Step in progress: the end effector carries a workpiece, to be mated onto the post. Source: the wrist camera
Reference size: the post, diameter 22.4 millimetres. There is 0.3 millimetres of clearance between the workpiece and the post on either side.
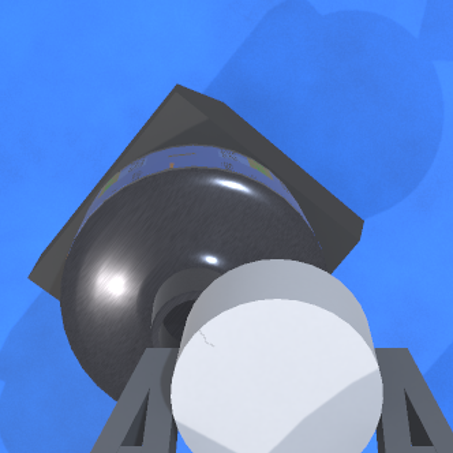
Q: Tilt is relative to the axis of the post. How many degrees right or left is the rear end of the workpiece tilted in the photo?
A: 6° left.

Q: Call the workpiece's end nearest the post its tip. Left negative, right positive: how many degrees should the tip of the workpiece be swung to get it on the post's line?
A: -6°

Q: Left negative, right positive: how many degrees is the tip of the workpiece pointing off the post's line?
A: 6°

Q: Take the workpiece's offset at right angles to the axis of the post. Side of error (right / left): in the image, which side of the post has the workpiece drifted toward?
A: Right

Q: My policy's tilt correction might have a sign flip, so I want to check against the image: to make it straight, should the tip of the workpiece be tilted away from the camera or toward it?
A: The tip should be tilted away from the camera.

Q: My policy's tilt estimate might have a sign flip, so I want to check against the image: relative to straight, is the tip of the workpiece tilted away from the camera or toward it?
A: The tip is tilted toward the camera.

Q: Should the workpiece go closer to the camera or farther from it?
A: Farther
